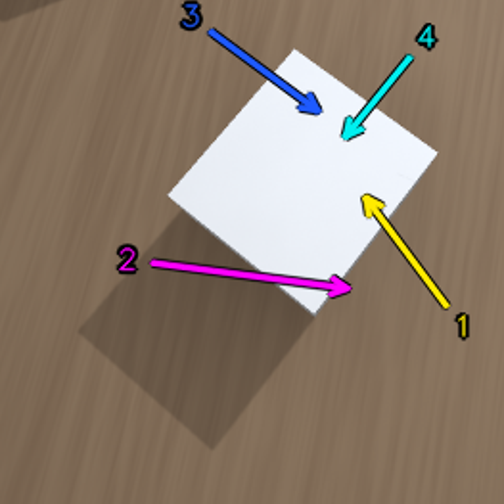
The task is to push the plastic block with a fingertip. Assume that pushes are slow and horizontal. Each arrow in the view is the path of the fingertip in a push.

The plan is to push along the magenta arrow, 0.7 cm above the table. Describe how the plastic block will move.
It slides, and turns counterclockwise by about 20° (seen from above).
